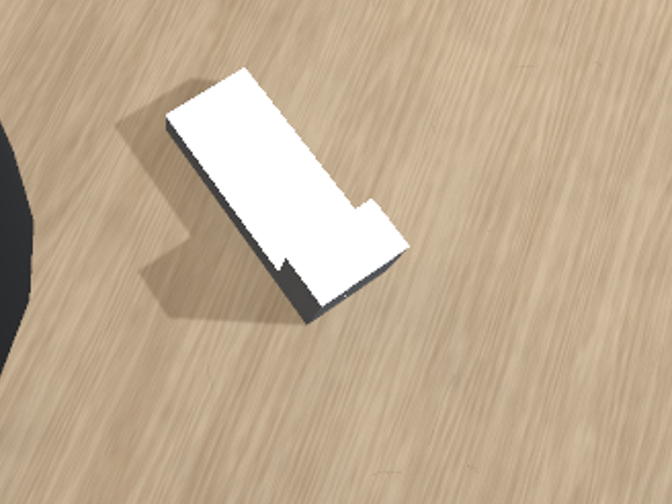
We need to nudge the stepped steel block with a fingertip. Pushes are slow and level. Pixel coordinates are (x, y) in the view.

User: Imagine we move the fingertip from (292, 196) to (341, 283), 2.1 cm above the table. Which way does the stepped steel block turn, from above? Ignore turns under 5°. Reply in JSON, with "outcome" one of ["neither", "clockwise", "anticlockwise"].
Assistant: {"outcome": "neither"}

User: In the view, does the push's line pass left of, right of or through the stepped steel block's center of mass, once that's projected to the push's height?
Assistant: Through it

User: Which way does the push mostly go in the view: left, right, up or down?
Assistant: down
